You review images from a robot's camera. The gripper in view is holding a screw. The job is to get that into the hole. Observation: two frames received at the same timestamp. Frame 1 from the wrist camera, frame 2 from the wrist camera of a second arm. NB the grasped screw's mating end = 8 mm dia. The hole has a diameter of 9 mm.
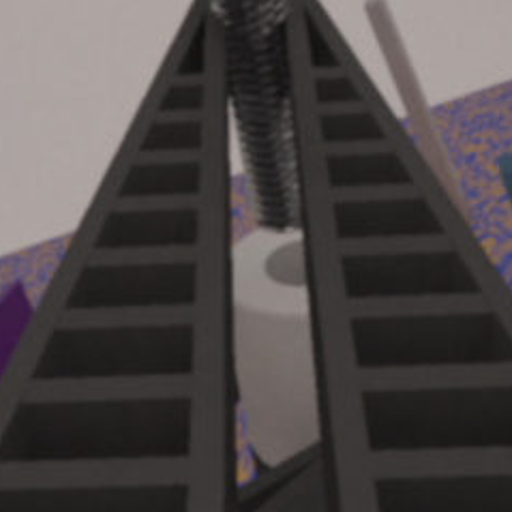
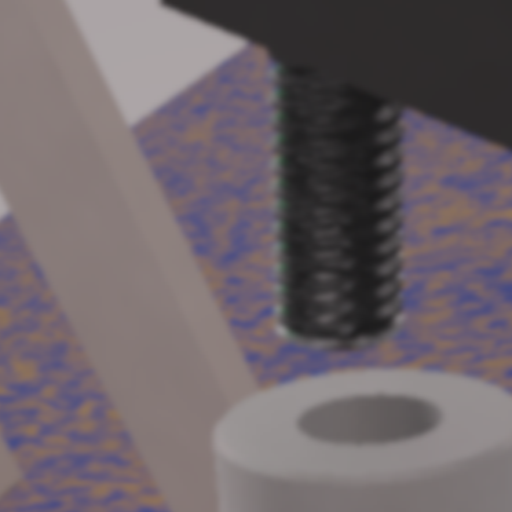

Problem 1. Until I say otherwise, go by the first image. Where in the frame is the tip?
[287, 213]
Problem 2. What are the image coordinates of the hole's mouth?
[304, 262]
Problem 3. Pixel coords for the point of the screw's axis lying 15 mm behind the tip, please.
[266, 98]
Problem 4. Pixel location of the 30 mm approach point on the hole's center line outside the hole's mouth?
[267, 17]
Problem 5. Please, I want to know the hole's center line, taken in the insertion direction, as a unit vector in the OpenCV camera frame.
[0.17, 0.91, 0.38]
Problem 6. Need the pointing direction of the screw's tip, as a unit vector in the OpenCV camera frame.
[0.19, 0.88, 0.44]
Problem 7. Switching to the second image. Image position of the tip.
[339, 328]
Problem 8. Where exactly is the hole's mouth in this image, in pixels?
[370, 418]
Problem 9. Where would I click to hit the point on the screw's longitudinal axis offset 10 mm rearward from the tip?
[337, 163]
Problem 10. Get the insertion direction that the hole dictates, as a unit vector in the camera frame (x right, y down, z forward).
[0.07, 0.89, 0.44]
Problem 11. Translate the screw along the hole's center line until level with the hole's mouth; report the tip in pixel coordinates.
[344, 421]
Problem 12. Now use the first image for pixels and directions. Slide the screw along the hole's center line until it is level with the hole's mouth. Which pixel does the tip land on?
[294, 257]
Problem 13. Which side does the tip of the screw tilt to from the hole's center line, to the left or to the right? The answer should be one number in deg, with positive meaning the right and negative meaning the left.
+1
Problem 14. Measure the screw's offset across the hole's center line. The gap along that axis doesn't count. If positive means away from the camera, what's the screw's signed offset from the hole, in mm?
+1.2 mm
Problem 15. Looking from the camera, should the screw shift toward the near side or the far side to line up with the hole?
Near side
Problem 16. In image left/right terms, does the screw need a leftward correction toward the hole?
No
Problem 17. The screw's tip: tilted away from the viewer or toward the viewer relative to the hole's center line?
away
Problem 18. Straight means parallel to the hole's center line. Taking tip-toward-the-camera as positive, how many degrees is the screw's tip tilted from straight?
-4 degrees
